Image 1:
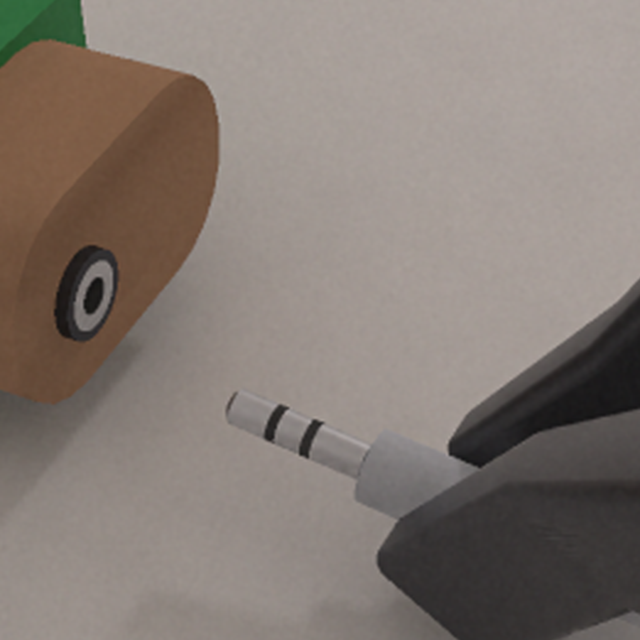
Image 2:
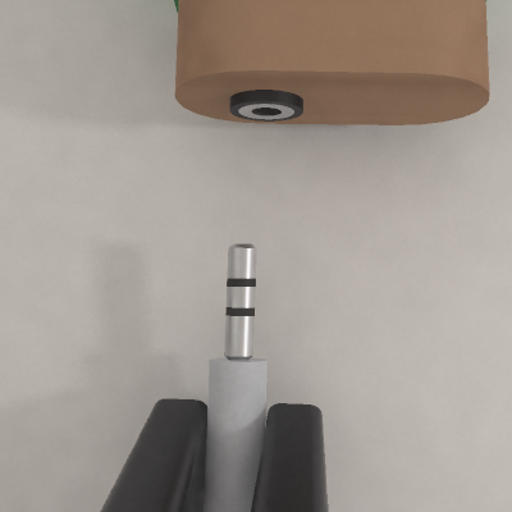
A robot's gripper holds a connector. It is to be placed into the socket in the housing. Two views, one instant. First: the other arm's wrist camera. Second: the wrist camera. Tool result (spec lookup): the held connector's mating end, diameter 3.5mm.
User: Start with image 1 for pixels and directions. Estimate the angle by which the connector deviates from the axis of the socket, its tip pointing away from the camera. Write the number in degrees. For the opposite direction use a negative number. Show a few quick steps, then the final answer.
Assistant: If it were straight, the connector would be seen about 68° from end-on
It's seen about 73° from end-on
Its back end leans 73 - 68 = 5° away from the camera, so its tip points towards the camera
Final answer: -5
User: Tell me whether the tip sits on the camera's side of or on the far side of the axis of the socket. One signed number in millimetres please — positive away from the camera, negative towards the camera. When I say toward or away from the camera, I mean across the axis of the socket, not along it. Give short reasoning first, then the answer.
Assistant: Image 1: tip at [232, 404], socket at [93, 295]
Image 2: tip at [242, 244], socket at [266, 111]
Let g be the gap along the axis, d the offset away from image 1's camera, and s the offset downward in image 1
s ≈ 5.6 mm
In image 1 it looks 14.7 mm out along the axis: 0.89 g + 0.45 d - 0.01 s = 14.7
In image 2 it looks -2.6 mm across the axis (right is positive): 0.69 d - 0.72 s = -2.6
Solving: g = 15.5 mm, d = 2.1 mm
Final answer: 2.1
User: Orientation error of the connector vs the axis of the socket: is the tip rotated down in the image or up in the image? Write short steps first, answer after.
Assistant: Tip at [232, 404]
20 mm back along its center line: [433, 492]
If it were straight, that would be at [437, 470]
The difference has a component of 22.0 px down in the image
At about 11.59 px/mm, that's 22.0 / 11.59 = 1.9 mm
Its back end leans asin(1.9 / 20) = 5° that way, so its tip points up in the image
Final answer: Up
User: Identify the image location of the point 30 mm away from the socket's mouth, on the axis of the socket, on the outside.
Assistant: [391, 387]
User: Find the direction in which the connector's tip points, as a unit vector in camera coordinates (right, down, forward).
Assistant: [-0.88, -0.37, 0.29]
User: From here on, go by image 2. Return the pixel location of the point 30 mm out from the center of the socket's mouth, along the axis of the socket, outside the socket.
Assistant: [262, 361]
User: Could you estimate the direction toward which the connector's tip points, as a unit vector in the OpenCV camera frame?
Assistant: [0.02, -0.99, 0.14]
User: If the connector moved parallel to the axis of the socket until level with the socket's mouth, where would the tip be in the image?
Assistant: [245, 122]
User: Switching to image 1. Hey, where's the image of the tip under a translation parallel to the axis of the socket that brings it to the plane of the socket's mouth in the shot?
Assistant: [84, 356]
